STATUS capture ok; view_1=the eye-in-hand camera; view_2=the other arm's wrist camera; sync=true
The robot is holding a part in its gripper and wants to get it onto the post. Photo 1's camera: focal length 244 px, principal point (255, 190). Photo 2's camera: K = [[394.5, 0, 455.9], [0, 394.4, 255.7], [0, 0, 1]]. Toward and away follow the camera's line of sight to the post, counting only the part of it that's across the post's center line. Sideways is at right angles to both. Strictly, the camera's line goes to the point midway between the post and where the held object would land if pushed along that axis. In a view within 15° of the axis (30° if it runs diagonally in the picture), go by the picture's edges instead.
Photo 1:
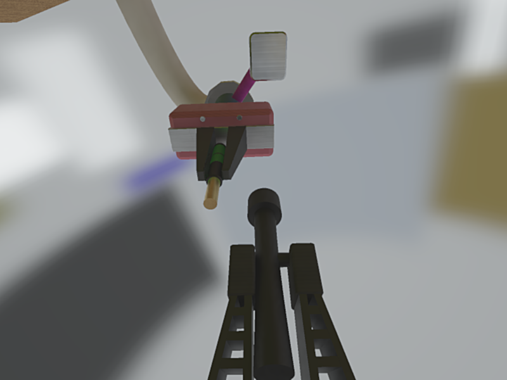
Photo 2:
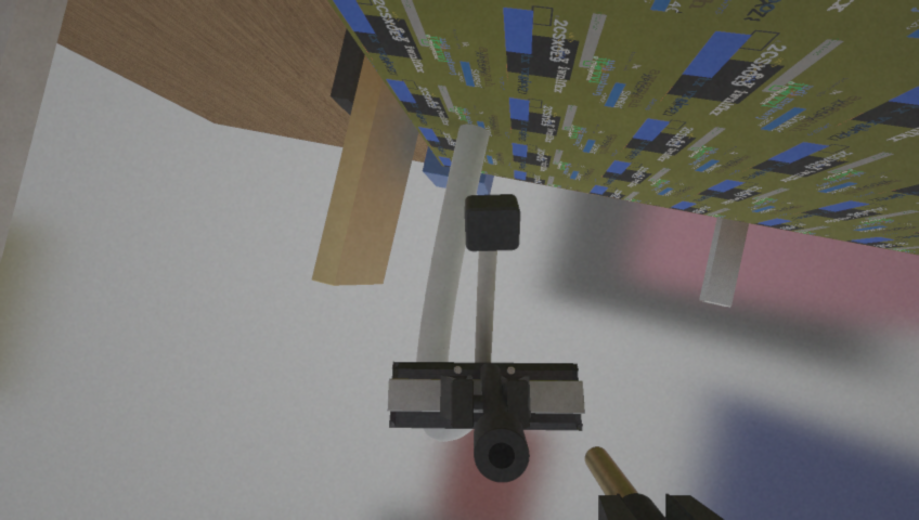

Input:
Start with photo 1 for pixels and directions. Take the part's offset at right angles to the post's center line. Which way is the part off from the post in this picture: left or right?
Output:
right

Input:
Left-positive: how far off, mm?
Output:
-30.7 mm

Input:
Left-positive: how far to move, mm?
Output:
30.7 mm

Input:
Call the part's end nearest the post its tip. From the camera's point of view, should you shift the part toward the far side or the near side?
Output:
The far side

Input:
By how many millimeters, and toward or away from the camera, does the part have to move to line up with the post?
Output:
2.9 mm away from the camera.

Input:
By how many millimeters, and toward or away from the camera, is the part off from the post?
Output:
2.9 mm toward the camera.

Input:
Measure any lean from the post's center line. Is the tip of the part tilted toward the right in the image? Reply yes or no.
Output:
yes
